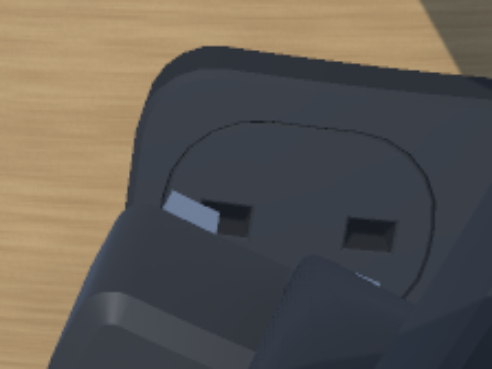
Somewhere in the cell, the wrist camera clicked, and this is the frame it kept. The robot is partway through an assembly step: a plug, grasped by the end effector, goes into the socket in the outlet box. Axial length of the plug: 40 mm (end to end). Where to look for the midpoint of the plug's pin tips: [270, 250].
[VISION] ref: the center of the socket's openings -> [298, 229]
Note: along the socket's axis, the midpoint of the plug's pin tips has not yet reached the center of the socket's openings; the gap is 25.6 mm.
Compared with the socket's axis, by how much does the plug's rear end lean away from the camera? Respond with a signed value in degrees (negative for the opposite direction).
+3

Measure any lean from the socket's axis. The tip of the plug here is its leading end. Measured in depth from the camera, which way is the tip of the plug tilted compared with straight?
Toward the camera

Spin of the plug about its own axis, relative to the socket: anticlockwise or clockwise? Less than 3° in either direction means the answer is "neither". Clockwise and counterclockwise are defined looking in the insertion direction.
Clockwise
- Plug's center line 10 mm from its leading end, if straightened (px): [273, 281]

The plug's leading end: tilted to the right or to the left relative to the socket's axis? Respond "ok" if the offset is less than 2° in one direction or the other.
Right

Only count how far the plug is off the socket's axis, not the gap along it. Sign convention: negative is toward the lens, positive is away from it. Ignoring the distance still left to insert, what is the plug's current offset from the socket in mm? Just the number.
-7.6

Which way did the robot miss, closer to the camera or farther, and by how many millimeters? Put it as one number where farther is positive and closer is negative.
-7.6 mm
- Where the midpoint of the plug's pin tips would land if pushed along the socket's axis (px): [262, 188]
